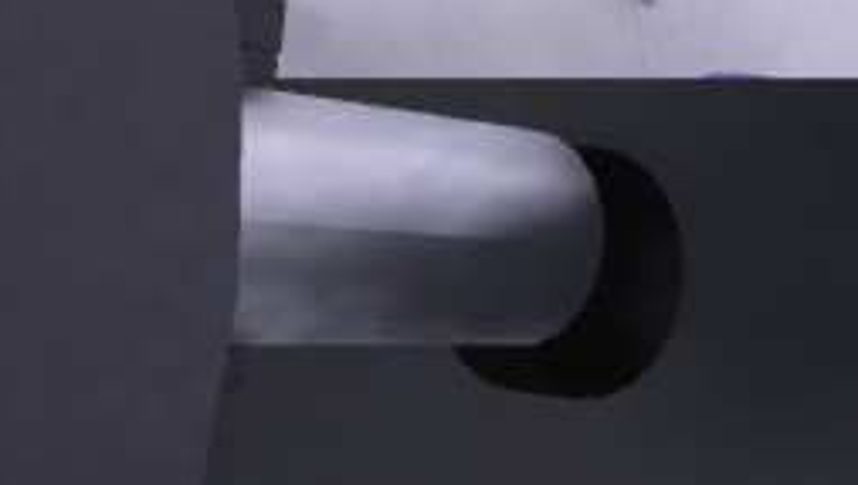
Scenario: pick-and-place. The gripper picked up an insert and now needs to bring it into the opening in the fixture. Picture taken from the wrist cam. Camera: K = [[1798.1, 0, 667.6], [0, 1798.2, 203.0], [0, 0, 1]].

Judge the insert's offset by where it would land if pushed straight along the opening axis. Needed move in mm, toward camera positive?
3.0 mm
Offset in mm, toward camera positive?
-3.0 mm
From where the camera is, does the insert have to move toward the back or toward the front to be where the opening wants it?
front
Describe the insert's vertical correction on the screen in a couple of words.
Move it down
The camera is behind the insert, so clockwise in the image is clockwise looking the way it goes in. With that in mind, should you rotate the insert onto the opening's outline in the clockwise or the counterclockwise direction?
Rotate it in the counterclockwise direction.
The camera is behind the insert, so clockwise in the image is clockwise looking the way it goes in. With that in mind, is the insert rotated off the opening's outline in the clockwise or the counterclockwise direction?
It's rotated off in the clockwise direction.
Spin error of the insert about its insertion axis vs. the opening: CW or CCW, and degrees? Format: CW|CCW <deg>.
CW 2
